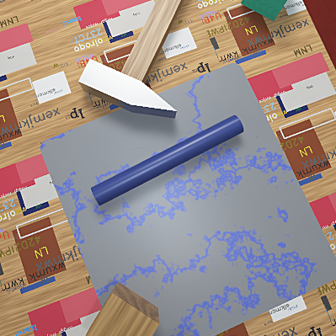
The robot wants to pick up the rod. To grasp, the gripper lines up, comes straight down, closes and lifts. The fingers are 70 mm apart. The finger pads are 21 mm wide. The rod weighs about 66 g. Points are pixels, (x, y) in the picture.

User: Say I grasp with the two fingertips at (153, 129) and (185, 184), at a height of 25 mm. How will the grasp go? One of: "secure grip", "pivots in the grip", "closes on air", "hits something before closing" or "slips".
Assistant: closes on air
